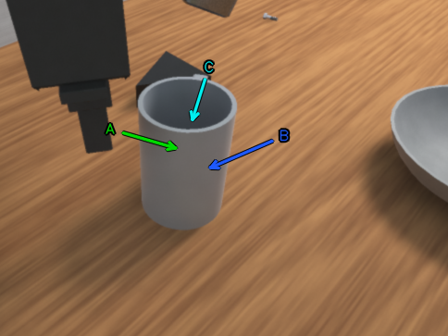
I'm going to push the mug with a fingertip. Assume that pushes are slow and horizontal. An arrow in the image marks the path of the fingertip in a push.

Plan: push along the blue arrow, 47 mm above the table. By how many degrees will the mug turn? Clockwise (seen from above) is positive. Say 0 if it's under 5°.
22
